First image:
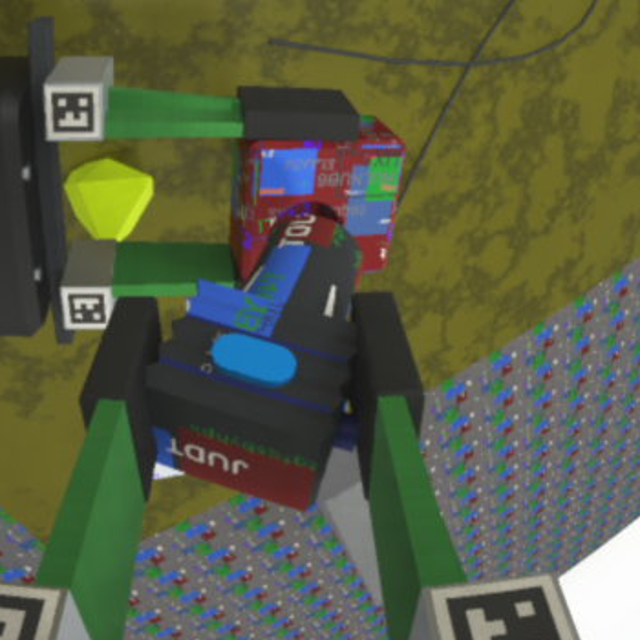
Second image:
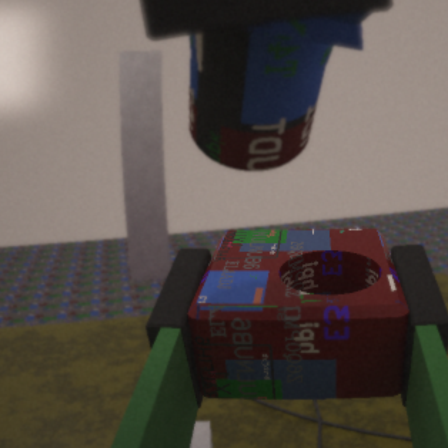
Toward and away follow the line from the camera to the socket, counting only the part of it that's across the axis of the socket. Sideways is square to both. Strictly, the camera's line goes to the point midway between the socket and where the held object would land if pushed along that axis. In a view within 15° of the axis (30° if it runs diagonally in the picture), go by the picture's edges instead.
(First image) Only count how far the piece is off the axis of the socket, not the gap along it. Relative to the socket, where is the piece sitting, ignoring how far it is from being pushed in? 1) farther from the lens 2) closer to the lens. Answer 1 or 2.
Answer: 2
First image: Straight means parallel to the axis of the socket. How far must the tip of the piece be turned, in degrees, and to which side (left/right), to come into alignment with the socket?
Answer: 33 degrees, left
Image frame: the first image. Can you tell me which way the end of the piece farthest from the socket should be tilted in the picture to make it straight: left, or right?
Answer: Right
